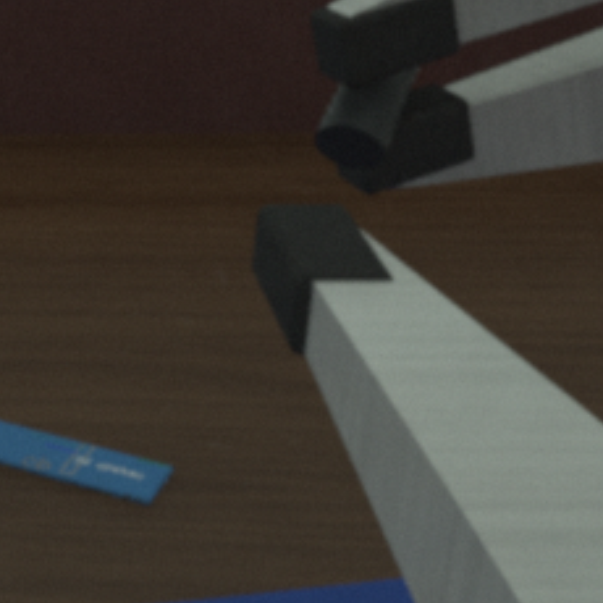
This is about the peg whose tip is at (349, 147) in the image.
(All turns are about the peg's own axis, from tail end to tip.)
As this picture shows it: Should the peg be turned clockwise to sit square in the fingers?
No
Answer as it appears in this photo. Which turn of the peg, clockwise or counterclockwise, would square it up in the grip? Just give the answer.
Counterclockwise
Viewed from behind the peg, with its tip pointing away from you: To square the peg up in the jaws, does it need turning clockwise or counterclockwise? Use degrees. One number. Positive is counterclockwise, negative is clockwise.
-22
